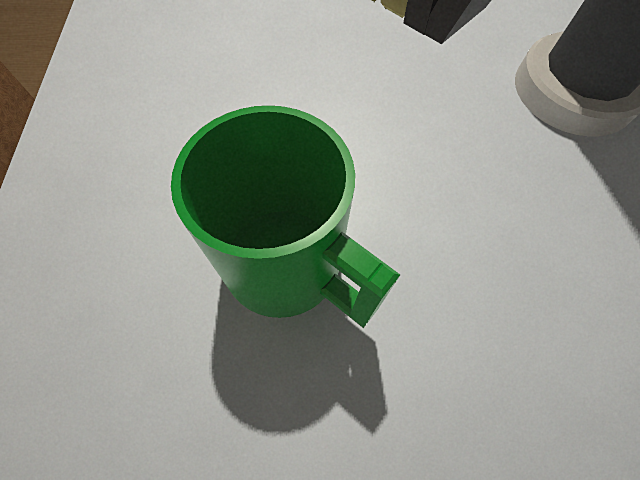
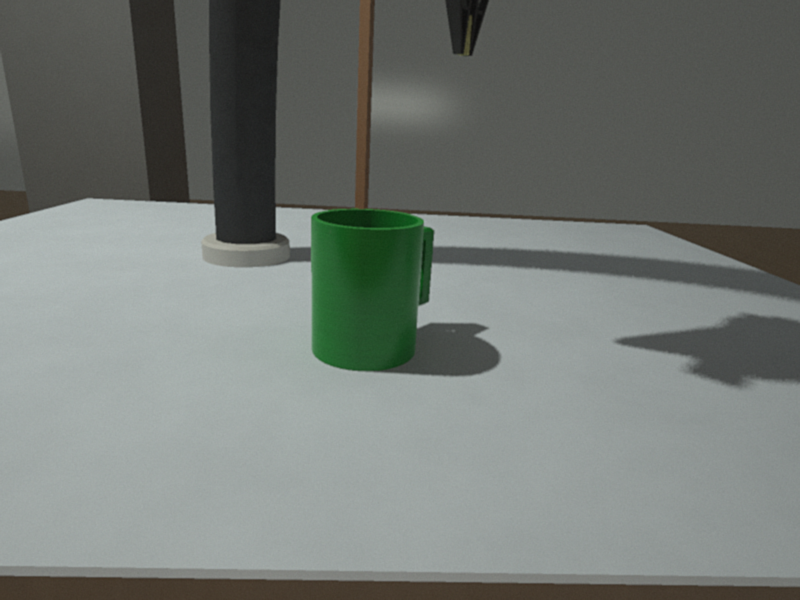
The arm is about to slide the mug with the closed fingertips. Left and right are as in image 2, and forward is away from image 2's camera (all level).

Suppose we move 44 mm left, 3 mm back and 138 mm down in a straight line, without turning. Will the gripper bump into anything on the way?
Yes
